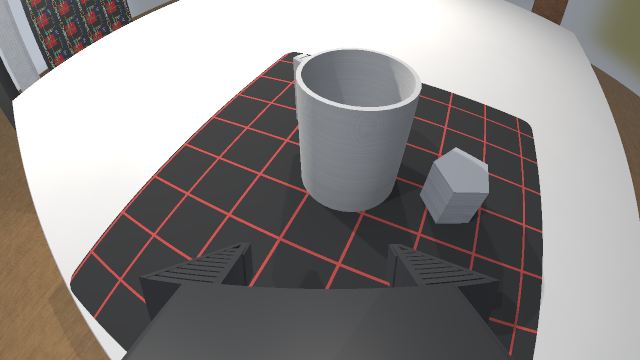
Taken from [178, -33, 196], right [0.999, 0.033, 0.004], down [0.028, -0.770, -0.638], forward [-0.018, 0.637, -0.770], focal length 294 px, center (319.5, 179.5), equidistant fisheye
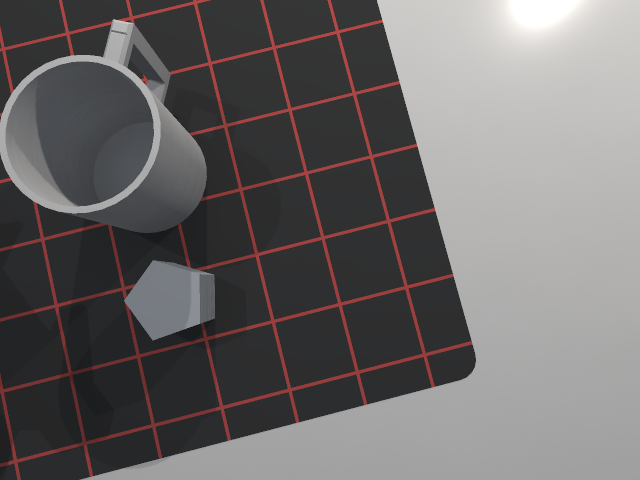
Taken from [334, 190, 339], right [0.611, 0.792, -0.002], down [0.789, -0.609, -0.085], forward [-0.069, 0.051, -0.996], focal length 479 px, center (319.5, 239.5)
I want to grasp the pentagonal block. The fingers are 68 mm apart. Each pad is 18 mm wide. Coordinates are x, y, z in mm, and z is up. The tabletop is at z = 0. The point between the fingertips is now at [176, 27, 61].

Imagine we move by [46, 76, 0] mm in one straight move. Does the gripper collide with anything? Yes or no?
Yes
